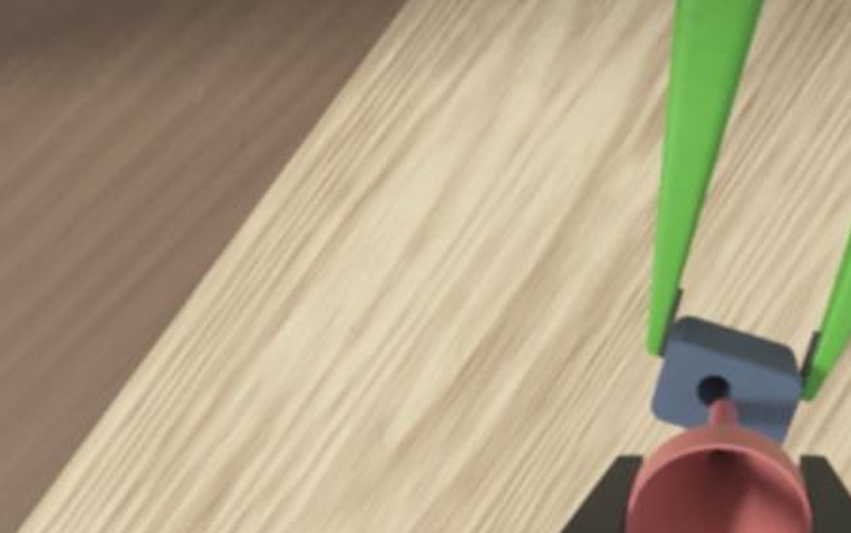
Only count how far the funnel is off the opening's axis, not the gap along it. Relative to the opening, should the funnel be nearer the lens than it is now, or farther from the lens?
Nearer

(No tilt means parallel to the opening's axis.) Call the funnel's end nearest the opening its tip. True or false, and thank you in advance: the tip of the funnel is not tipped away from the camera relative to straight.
False

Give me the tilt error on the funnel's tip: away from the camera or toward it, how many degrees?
Away from the camera, 2.6°

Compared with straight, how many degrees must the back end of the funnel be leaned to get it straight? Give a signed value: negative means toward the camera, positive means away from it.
+2.6°

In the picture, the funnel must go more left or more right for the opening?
More left

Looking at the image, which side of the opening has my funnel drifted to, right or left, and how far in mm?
Right, 2.9 mm

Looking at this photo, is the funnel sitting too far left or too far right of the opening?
It's sitting too far right.
